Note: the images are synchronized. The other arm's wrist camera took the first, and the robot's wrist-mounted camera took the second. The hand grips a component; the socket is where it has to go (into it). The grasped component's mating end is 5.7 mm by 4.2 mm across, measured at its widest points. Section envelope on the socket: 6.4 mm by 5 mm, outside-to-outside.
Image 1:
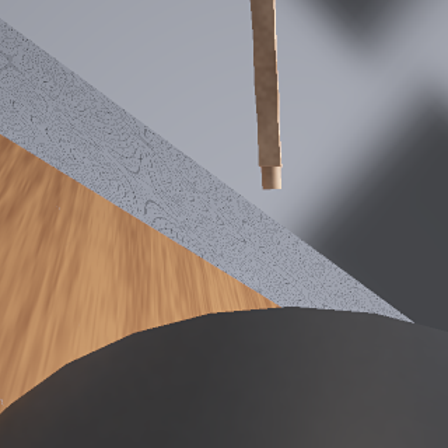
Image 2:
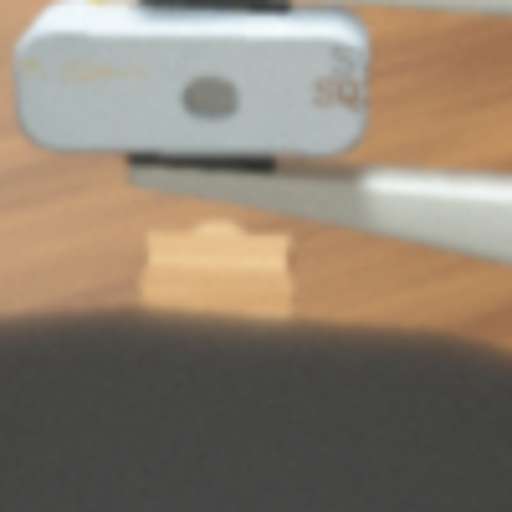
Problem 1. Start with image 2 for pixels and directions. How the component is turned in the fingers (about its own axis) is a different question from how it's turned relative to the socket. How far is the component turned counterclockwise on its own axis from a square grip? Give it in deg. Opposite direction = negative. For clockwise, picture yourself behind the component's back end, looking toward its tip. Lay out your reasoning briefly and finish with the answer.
Across its tip, its midline runs from [190, 241] to [246, 243]
Square in the fingers, that would run from [190, 242] to [246, 242]
So it's rolled about 2° clockwise
=> -2
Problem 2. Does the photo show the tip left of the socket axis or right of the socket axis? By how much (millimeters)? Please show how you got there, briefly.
Tip at [218, 242], socket at [210, 99]
Gap along the axis ≈ 31.5 mm
Pushed straight in, it lands at [239, 165]
Its miss has a component of 27.9 px right
Scale that way ≈ 8.68 px/mm
Offset = 27.9 / 8.68 = 3.2 mm
=> 3.2 mm right
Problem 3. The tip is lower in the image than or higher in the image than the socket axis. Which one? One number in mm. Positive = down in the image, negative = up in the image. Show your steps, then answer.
Tip at [218, 242], socket at [210, 99]
Gap along the axis ≈ 31.5 mm
Pushed straight in, it lands at [239, 165]
Its miss has a component of 66.2 px down in the image
Scale that way ≈ 8.56 px/mm
Offset = 66.2 / 8.56 = 7.7 mm
=> 7.7
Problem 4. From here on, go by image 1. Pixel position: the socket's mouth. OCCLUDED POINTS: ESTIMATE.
[308, 323]
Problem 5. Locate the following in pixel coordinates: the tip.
[271, 189]
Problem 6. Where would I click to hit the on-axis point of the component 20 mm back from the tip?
[267, 92]
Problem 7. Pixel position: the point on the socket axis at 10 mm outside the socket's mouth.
[307, 282]
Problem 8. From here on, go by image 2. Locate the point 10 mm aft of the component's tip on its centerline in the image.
[217, 273]
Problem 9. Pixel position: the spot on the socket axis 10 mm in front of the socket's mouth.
[203, 118]
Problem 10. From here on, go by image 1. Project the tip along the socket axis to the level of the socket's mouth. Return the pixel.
[276, 327]
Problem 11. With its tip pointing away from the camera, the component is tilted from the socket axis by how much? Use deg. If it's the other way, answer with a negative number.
4
